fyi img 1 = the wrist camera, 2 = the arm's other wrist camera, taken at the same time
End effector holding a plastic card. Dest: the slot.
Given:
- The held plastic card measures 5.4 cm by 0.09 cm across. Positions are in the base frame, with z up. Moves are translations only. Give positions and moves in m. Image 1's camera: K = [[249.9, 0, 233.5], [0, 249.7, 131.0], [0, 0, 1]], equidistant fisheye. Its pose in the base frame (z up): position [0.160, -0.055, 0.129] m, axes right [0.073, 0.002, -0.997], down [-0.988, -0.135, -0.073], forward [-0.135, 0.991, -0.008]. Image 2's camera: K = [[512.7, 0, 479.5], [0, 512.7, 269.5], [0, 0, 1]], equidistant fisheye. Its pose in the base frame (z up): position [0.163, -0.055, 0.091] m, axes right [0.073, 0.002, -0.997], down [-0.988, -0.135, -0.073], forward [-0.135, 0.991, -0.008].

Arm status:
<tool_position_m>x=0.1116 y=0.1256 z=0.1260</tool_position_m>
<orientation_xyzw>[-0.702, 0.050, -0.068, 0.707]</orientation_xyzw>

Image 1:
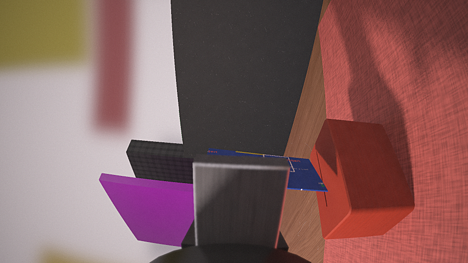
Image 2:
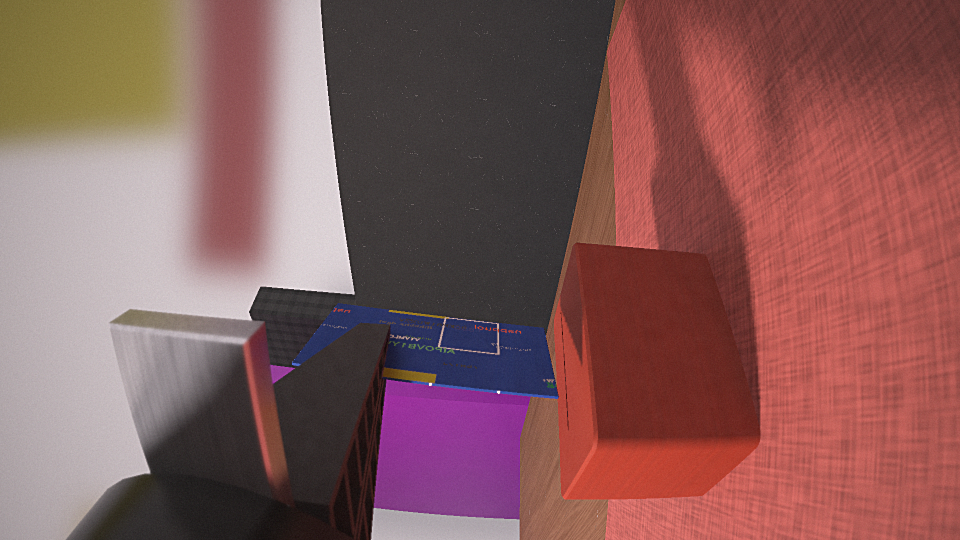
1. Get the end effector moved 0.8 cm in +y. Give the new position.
x=0.1116 y=0.1336 z=0.1260
